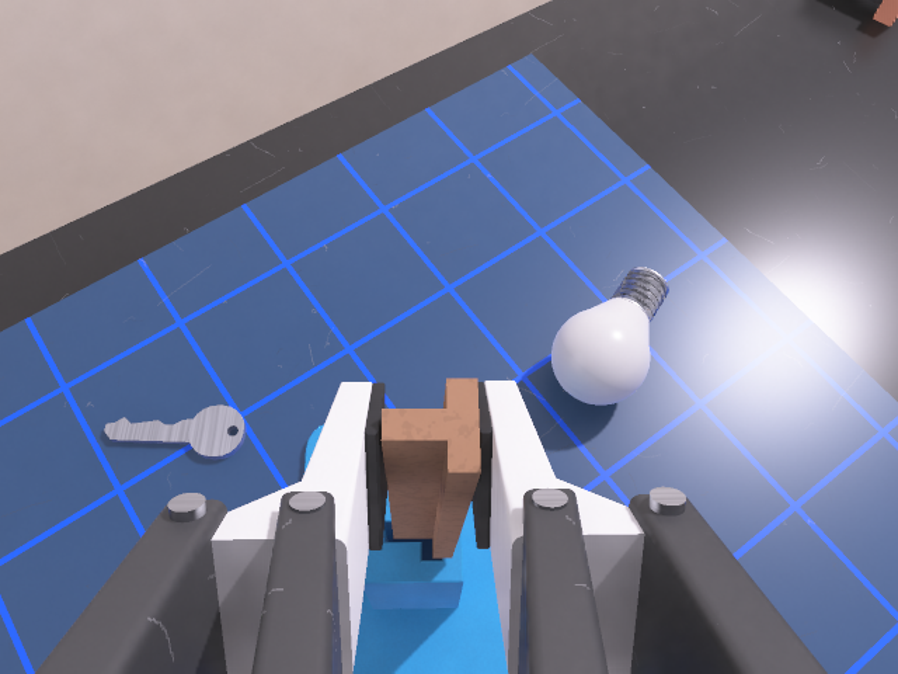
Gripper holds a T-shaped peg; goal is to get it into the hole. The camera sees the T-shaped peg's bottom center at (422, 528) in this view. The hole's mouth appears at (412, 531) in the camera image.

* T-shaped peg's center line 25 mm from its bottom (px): (424, 509)
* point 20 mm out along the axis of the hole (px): (410, 512)
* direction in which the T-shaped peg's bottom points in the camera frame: [-0.04, 0.41, 0.91]
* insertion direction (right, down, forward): [-0.02, 0.46, 0.89]

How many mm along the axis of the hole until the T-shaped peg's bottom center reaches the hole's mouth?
Unclear from nearly end-on: about 0 to 17 mm. A side view would help.
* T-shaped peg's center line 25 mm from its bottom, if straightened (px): (421, 503)
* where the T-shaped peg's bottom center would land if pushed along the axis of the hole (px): (422, 530)

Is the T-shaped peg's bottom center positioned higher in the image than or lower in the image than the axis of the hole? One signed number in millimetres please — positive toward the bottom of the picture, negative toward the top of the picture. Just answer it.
-0.1

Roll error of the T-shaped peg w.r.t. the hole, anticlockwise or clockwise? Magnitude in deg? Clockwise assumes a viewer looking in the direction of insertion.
0 degrees

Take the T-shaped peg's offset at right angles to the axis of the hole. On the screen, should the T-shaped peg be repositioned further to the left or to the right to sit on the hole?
It should be repositioned further to the left.

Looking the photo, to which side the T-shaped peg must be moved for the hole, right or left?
Left

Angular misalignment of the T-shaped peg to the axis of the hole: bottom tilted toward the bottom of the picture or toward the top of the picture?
up

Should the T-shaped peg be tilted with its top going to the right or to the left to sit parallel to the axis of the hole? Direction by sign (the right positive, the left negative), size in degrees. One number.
-1
